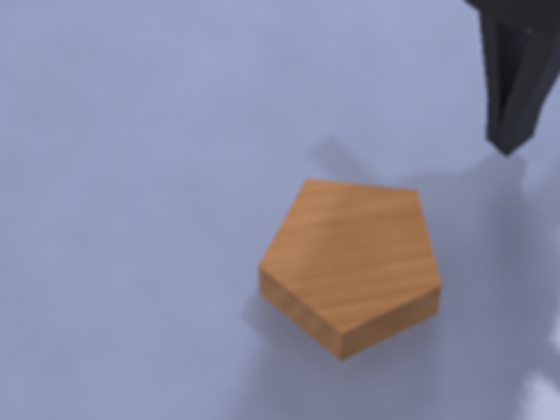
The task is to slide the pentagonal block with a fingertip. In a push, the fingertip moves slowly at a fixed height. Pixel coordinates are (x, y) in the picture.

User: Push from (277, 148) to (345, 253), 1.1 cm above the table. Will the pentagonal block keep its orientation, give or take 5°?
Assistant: Yes
